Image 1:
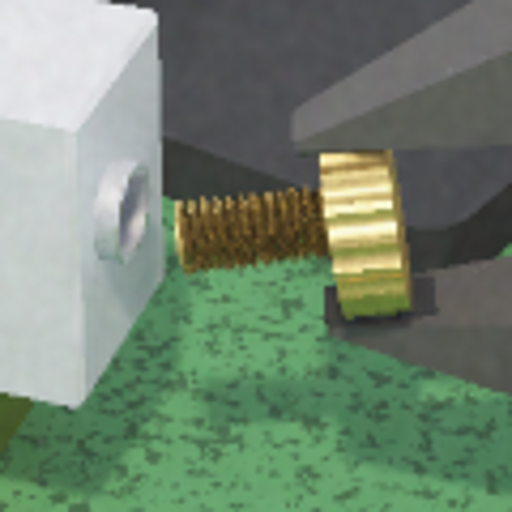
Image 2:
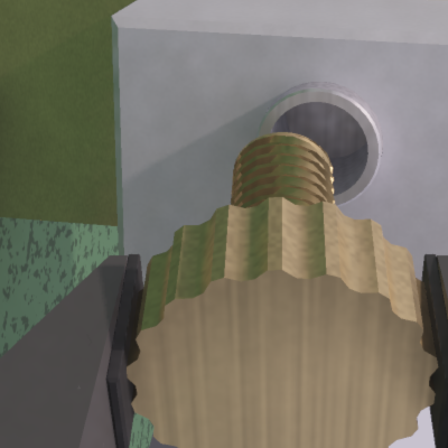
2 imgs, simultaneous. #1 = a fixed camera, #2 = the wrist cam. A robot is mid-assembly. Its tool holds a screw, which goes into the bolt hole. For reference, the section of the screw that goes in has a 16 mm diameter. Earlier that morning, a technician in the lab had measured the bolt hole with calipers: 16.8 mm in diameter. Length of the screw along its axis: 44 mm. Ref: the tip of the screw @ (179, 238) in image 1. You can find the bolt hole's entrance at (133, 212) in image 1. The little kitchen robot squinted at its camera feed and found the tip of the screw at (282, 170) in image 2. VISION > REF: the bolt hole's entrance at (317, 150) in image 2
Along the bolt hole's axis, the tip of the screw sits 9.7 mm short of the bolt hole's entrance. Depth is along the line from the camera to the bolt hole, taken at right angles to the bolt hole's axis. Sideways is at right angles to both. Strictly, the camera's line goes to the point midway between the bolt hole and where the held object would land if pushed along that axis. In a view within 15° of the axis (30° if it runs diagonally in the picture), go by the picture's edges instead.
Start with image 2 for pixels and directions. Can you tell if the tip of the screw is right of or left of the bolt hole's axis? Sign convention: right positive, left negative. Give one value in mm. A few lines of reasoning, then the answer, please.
Tip at (282, 170), bolt hole at (317, 150)
Gap along the axis ≈ 9.7 mm
Pushed straight in, it lands at (290, 151)
Its miss has a component of 24.3 px left
Scale that way ≈ 6.02 px/mm
Offset = 24.3 / 6.02 = 4.0 mm
Answer: -4.0
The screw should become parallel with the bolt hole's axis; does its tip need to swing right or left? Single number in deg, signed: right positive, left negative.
14
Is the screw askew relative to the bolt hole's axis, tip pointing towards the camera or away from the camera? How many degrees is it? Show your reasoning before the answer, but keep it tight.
Tip at (282, 170)
30 mm back along its center line: (282, 304)
If it were straight, that would be at (248, 245)
The difference has a component of 47.8 px away from the camera
At about 6.8 px/mm, that's 47.8 / 6.8 = 7.0 mm
Its rear end leans asin(7.0 / 30) = 13° that way, so its tip points towards the camera
Answer: 13° towards
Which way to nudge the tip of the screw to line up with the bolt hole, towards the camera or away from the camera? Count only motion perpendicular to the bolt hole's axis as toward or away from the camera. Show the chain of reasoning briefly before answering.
Image 2: tip at (282, 170), bolt hole at (317, 150)
Image 1: tip at (179, 238), bolt hole at (133, 212)
Let g be the gap along the axis, d the offset away from image 2's camera, and s the offset to the right in image 2
s ≈ -4.0 mm
In image 2 it looks 4.9 mm out along the axis: 0.33 g + 0.94 d + 0.03 s = 4.9
In image 1 it looks 10.1 mm out along the axis: 0.95 g + 0.29 d - 0.07 s = 10.1
Solving: g = 9.8 mm, d = 1.9 mm
Answer: towards
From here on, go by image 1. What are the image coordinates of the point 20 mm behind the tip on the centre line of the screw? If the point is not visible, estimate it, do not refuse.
(278, 227)
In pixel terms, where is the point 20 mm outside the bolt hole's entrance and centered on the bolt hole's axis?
(227, 230)
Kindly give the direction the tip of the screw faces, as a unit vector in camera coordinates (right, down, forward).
[-0.96, 0.14, 0.23]
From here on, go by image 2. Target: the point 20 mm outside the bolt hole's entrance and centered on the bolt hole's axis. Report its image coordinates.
(301, 192)
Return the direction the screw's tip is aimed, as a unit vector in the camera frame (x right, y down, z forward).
[0.00, -0.59, 0.81]
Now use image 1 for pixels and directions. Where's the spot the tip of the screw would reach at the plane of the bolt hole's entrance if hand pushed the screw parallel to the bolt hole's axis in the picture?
(135, 230)
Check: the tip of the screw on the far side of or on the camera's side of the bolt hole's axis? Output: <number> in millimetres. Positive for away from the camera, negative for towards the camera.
2.9
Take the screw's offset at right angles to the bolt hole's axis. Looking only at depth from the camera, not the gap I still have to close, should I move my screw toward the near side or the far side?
Toward the near side.
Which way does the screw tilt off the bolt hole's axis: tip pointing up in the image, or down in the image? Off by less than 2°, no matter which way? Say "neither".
down
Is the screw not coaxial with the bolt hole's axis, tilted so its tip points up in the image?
no
